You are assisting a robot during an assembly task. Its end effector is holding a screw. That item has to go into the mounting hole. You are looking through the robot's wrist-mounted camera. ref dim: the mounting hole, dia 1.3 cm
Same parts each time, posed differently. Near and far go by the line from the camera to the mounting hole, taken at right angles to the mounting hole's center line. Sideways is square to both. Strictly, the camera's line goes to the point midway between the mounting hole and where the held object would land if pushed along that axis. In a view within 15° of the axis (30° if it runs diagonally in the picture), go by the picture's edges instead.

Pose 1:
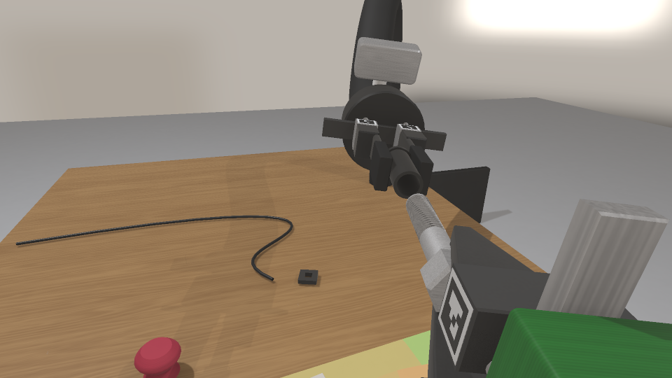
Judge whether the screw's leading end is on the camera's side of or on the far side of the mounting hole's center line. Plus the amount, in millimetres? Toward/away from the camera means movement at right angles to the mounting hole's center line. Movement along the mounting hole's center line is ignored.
0.0 mm
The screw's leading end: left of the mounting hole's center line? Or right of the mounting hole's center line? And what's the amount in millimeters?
0.0 mm
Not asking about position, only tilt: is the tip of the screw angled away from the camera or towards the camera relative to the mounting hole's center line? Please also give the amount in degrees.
0.0 deg
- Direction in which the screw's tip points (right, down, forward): [0.00, -0.38, 0.93]

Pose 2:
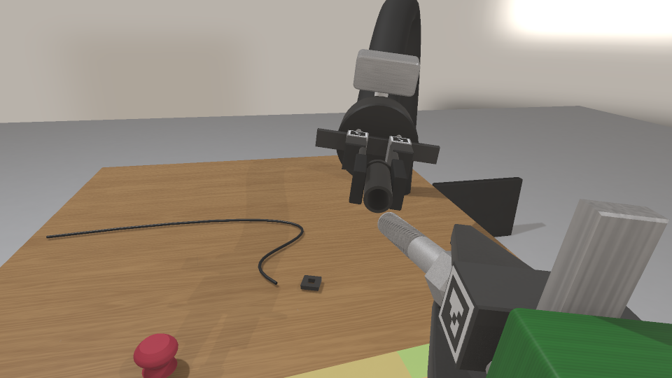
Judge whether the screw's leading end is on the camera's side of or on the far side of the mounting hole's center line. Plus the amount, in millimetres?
Far side, 1.5 mm
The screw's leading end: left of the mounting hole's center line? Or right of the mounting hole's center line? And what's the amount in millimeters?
Right, 4.7 mm
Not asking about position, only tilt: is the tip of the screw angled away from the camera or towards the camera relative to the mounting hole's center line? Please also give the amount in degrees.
Away, 5.9 deg
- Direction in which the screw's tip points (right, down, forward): [-0.26, -0.23, 0.94]

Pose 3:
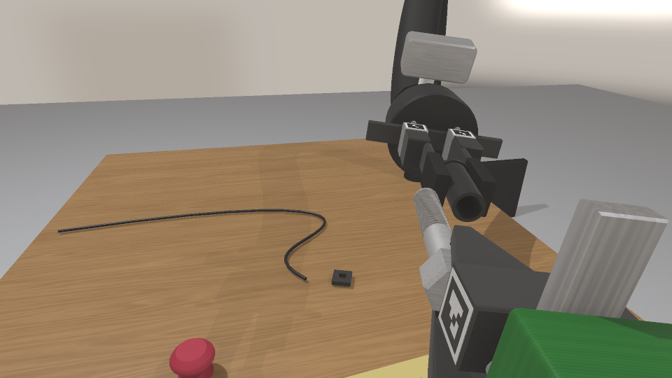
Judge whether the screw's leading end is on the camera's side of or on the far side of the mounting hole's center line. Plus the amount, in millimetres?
Camera's side, 14.8 mm
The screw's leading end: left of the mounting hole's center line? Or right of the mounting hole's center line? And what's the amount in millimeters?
Left, 17.6 mm
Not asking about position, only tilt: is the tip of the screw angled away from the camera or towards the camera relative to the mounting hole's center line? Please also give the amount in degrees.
Towards, 0.7 deg
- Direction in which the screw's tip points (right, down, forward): [0.07, -0.42, 0.90]

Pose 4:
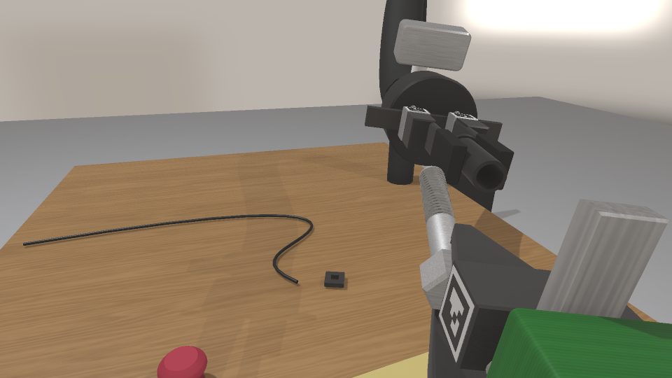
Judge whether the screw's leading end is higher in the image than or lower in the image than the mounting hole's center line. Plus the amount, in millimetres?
Higher, 1.1 mm
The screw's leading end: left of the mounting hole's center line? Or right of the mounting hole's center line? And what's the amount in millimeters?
Left, 28.6 mm
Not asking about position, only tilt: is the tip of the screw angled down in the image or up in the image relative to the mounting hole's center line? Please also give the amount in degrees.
Up, 14.0 deg
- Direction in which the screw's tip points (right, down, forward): [0.09, -0.59, 0.80]

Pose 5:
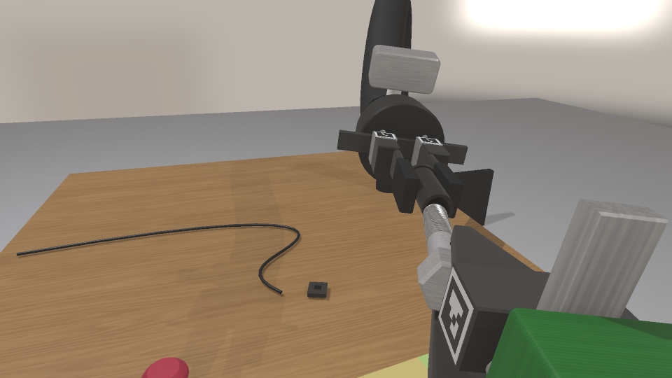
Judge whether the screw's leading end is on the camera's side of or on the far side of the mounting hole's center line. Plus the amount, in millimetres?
Camera's side, 2.5 mm
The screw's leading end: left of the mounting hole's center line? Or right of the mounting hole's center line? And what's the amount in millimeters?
Left, 2.8 mm
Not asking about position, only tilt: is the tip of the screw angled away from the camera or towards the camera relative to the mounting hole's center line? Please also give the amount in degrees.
Away, 9.1 deg
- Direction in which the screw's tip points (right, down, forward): [0.16, -0.29, 0.94]

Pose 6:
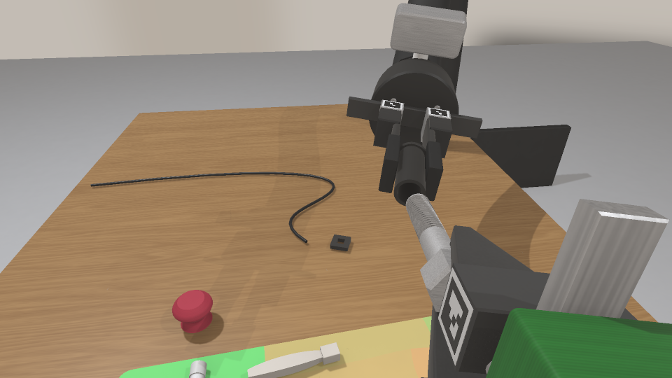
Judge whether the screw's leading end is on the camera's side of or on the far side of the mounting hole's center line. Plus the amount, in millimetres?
Camera's side, 0.9 mm
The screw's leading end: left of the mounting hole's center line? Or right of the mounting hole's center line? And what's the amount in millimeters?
Right, 4.0 mm
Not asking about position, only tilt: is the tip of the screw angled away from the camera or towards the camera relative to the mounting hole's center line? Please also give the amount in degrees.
Away, 7.8 deg
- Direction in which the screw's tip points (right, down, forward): [0.00, -0.38, 0.93]

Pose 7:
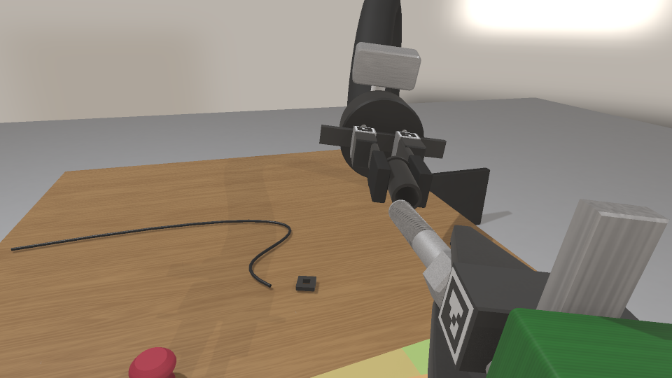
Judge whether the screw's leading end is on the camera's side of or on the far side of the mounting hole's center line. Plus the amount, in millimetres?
Camera's side, 3.8 mm
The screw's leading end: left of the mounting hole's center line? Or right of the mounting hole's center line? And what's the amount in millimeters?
Left, 5.9 mm
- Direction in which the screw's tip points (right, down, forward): [-0.16, -0.33, 0.93]

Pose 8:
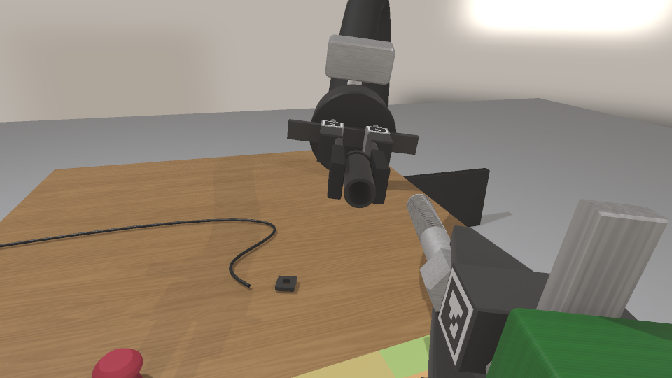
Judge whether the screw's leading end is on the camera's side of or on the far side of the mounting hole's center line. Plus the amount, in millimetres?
Far side, 11.1 mm
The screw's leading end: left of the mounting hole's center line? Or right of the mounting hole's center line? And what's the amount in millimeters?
Right, 26.6 mm
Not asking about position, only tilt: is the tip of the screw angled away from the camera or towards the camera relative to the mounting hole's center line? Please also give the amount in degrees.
0.0 deg
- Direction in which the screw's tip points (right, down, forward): [0.01, -0.38, 0.93]
